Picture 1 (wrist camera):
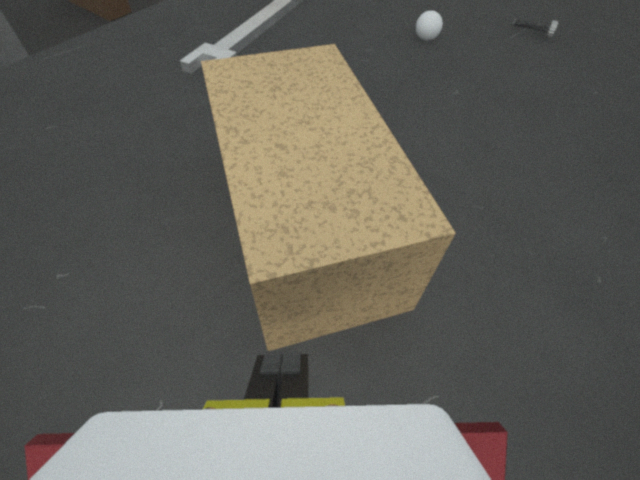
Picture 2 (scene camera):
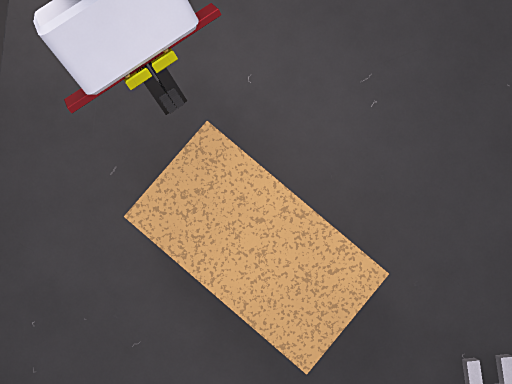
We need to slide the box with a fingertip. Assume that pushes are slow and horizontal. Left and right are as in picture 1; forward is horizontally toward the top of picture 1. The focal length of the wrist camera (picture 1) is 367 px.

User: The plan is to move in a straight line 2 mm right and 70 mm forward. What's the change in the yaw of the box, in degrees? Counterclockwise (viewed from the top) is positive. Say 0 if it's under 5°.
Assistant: 0

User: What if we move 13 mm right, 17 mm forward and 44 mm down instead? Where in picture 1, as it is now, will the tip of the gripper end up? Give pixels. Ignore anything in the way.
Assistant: [314, 369]

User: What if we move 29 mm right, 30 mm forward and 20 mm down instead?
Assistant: [346, 328]

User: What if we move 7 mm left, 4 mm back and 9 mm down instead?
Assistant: [267, 394]

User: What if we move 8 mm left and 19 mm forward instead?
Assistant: [268, 335]
